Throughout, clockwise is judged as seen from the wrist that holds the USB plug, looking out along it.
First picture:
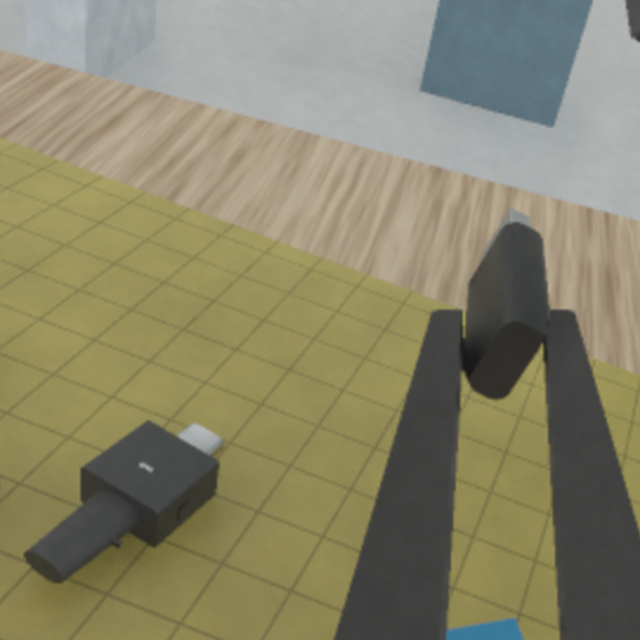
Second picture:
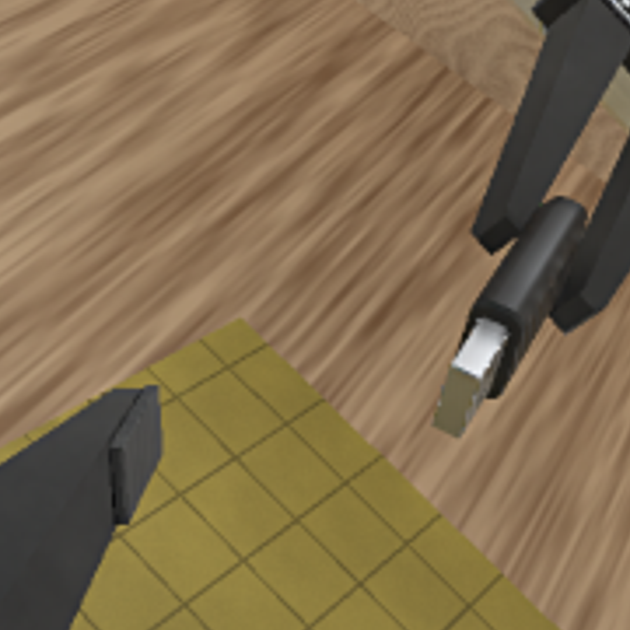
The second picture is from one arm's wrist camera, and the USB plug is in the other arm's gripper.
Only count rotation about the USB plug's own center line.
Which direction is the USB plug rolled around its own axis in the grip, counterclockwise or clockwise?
clockwise

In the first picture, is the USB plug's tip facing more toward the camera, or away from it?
away

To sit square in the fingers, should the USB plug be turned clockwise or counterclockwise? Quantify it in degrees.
counterclockwise, 29°
